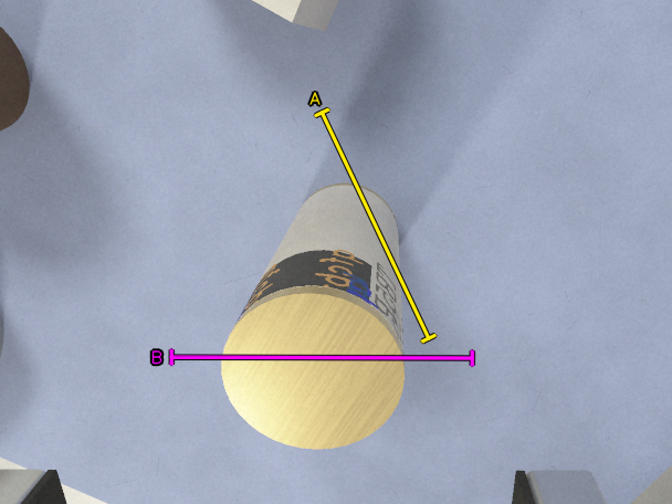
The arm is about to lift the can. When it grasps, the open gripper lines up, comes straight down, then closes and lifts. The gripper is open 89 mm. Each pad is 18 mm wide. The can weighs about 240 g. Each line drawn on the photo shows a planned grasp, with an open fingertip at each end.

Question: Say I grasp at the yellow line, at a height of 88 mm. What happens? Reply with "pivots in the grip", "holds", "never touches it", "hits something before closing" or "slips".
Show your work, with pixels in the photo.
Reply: Open fingertips: (321, 112) and (428, 338)
Way in: clear.
The fingers overlap it by 46 mm from their tips.
They meet a corner or a slope.
That's too steep for friction to hold.
Answer: slips
